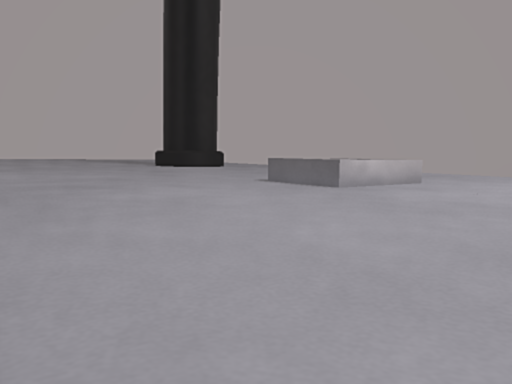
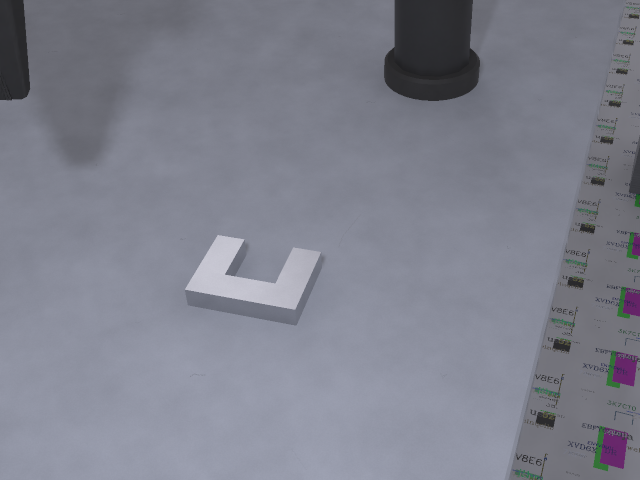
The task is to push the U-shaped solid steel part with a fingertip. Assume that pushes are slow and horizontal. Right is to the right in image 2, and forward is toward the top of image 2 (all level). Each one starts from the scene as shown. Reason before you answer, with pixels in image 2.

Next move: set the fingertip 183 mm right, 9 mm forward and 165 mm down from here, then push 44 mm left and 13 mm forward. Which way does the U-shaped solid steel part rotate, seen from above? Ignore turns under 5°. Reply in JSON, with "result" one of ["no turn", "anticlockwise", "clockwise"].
Center of mass: (253, 282)
Path: (351, 294) to (287, 282)
Looking along the push, its line passes 3 mm right of the center of mass.
That leaves almost no lever to turn it.
Answer: {"result": "no turn"}

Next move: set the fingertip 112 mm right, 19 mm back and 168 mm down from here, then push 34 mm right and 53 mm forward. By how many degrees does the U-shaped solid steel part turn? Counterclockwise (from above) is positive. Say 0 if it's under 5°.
Center of mass: (253, 282)
Path: (244, 331) to (298, 275)
Looking along the push, its line passes 22 mm right of the center of mass.
Pushing on the right turns it counterclockwise.
Answer: 46

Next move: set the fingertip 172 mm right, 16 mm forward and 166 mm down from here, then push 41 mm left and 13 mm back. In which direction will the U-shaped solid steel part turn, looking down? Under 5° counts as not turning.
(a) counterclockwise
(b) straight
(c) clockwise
Center of mass: (253, 282)
Path: (334, 289) to (274, 304)
Looking along the push, its line passes 27 mm left of the center of mass.
Pushing on the left turns it clockwise.
Answer: c

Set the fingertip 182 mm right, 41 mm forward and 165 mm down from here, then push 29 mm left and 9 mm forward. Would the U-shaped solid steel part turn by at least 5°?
Center of mass: (253, 282)
Path: (349, 263) to (308, 257)
Looking along the push, its line passes 33 mm right of the center of mass.
Pushing on the right turns it counterclockwise.
Answer: Yes.

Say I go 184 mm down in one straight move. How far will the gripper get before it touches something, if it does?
Path of the gripper's tip: (11, 95) to (84, 331)
Height above the table: 174 mm to -9 mm
After 175 mm, a finger hits the table at (78, 327).
Answer: About 175 mm

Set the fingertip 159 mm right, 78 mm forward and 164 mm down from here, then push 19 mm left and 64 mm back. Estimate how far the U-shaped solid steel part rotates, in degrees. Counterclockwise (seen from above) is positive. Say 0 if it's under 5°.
Center of mass: (253, 282)
Path: (316, 231) to (287, 290)
Looking along the push, its line passes 27 mm left of the center of mass.
Pushing on the left turns it clockwise.
Answer: -37

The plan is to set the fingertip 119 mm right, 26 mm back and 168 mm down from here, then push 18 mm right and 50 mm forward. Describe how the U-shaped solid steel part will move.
Center of mass: (253, 282)
Path: (254, 339) to (284, 285)
Looking along the push, its line passes 21 mm right of the center of mass.
Pushing on the right turns it counterclockwise.
Answer: It slides, and turns counterclockwise by about 35° (seen from above).

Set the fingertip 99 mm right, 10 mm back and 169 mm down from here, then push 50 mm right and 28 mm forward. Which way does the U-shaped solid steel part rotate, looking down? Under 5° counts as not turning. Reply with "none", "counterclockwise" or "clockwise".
Center of mass: (253, 282)
Path: (224, 322) to (301, 291)
Looking along the push, its line passes 23 mm right of the center of mass.
Pushing on the right turns it counterclockwise.
Answer: counterclockwise
